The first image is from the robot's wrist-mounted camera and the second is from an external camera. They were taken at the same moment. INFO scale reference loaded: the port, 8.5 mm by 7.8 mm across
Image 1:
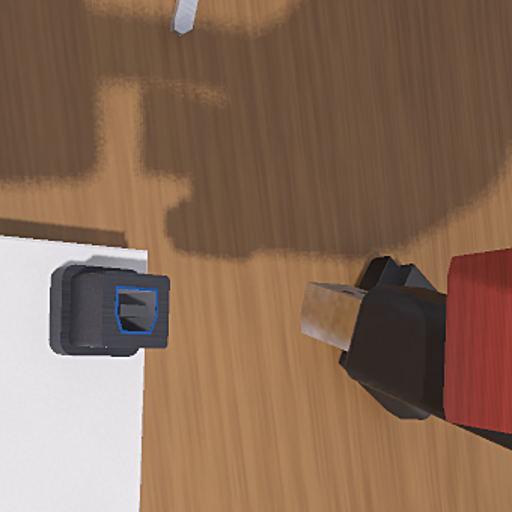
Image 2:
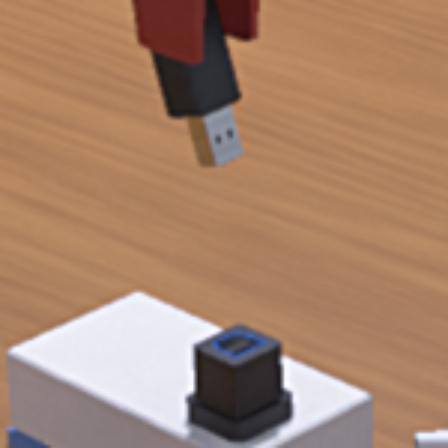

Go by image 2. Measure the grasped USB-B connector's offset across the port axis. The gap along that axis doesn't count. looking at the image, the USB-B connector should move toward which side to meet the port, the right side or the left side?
the right side

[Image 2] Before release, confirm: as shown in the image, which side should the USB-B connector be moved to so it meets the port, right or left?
Right

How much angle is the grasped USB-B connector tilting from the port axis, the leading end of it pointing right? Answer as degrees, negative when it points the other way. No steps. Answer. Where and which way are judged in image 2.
12

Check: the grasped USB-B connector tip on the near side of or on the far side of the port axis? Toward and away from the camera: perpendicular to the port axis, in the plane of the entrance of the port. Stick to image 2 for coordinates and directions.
near side

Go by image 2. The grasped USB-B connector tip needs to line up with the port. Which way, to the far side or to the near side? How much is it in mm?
far side, 2 mm

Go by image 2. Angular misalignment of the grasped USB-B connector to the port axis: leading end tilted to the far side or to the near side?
near side

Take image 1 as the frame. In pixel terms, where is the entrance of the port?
[136, 310]

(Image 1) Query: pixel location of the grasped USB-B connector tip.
[320, 307]

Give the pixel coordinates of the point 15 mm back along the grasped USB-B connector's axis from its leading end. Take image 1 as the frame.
[404, 338]

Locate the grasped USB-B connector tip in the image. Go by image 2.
[219, 162]

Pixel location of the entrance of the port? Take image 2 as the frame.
[237, 344]

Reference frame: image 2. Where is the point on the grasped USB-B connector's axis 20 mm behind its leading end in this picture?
[195, 73]

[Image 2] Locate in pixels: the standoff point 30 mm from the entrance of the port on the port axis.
[231, 220]

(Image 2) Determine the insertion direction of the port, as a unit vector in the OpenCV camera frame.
[0.06, 0.92, 0.39]

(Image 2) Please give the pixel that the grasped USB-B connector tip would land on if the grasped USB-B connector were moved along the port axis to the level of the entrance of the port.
[227, 348]

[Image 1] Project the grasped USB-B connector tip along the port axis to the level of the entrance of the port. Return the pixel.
[148, 312]

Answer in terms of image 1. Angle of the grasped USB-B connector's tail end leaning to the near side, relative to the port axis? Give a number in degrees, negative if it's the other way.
-1

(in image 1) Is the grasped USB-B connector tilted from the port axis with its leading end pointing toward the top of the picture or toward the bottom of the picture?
up

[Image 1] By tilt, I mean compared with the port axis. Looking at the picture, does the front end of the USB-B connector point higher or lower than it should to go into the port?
higher
